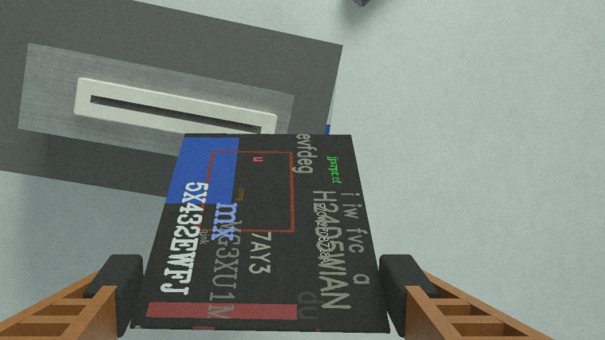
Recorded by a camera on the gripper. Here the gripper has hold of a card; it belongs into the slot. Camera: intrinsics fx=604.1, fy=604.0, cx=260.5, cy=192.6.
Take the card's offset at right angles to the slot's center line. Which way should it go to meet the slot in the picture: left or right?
Left
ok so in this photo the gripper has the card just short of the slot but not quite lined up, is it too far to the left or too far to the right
too far to the right
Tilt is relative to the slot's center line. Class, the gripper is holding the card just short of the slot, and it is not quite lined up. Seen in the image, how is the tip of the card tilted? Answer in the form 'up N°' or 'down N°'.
up 22°
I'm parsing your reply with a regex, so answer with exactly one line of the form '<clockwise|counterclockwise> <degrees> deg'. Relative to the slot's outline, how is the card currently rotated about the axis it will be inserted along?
counterclockwise 13 deg
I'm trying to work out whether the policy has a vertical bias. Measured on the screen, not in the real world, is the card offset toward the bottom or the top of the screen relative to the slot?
Bottom
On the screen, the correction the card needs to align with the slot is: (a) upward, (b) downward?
(a) upward
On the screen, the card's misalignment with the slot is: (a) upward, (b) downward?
(b) downward
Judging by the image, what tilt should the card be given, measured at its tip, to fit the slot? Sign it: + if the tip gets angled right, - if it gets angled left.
-9°
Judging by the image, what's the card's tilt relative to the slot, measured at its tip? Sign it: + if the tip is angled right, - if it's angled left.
9°
